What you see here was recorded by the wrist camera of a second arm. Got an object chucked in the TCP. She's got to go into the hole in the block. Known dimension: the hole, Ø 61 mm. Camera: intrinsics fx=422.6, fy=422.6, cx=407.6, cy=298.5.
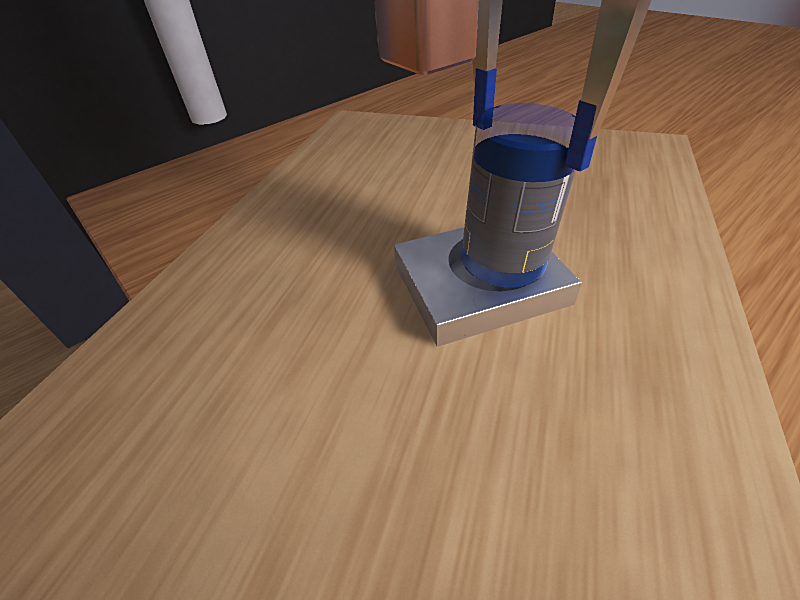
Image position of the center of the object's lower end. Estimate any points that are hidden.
(502, 260)
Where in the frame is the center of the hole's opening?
(494, 259)
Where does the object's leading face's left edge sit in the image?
(464, 255)
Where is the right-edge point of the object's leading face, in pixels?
(542, 266)
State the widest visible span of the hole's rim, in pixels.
94 px
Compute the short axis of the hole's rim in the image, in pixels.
58 px
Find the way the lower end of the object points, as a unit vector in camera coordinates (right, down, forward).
[0.00, 0.71, 0.71]
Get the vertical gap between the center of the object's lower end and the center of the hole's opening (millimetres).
1.5 mm
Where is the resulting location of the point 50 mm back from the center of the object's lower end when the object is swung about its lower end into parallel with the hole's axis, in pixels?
(512, 193)
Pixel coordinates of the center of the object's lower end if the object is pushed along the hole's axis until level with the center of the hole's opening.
(502, 262)
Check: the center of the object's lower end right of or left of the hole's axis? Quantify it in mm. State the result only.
Right, 5.4 mm
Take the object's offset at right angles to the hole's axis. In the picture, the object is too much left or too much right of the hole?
Too much right
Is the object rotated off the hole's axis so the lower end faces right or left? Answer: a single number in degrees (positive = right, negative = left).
-3
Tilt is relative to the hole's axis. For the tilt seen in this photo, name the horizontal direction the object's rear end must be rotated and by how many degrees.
Left, 3°
